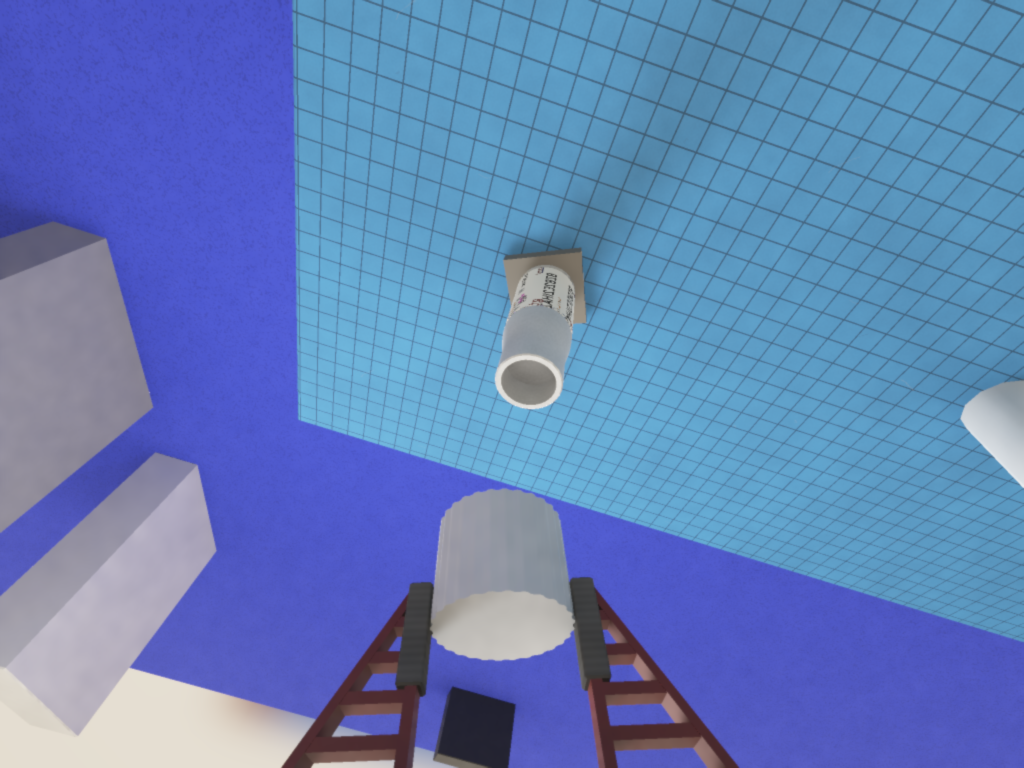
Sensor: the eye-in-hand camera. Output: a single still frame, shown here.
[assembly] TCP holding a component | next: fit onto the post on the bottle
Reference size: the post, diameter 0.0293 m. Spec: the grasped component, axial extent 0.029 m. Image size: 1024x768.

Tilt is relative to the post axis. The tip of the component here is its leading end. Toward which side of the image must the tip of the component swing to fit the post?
Right
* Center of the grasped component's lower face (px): (500, 528)
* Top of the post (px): (528, 383)
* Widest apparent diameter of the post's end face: 65 px
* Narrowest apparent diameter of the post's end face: 52 px
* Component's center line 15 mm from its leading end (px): (501, 575)
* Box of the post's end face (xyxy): [496, 355, 561, 408]
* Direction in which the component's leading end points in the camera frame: [-0.03, -0.60, 0.80]
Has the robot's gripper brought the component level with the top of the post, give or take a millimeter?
No
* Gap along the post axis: 7.4 cm
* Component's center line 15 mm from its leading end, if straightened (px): (491, 574)
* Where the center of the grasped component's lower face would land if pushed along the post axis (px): (528, 383)
